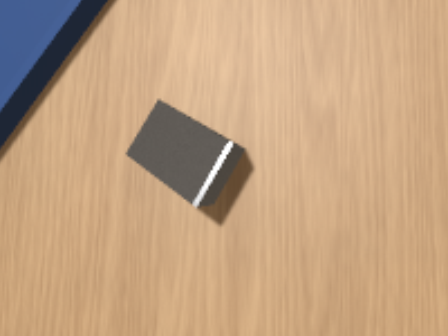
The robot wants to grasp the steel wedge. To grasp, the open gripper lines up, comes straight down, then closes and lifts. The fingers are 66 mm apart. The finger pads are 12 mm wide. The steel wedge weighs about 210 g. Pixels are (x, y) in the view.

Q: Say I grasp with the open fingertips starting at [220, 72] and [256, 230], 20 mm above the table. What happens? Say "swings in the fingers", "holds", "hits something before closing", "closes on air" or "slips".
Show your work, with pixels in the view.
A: Way in: clear.
The fingers overlap it by 21 mm from their tips.
They meet a corner or a slope.
That's too steep for friction to hold.
Answer: slips
